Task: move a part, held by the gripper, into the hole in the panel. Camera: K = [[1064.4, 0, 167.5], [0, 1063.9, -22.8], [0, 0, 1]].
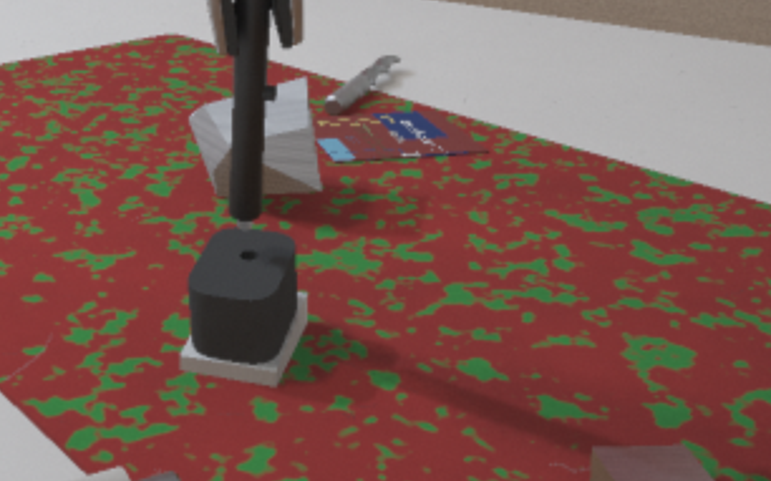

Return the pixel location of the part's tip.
[244, 224]
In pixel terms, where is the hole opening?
[249, 255]
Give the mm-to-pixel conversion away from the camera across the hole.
2.2
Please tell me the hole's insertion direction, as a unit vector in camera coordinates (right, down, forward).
[0.07, 0.95, 0.30]
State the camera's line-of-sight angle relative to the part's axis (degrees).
46°
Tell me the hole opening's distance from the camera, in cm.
27.7 cm
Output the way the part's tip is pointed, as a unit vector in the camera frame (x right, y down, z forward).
[0.01, 0.86, 0.51]
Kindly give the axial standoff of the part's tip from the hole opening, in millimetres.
8.0 mm
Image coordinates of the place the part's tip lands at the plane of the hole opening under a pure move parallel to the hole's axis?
[246, 252]
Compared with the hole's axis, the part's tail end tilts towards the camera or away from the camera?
towards
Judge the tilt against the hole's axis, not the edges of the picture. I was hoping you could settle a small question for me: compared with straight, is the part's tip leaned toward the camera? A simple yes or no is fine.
No
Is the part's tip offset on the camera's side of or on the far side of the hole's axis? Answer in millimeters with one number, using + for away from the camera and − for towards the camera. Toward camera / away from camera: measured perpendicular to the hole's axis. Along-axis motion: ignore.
1.3
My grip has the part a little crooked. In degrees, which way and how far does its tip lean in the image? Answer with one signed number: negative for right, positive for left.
4°
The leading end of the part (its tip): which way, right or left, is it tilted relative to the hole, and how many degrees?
Left, 4°
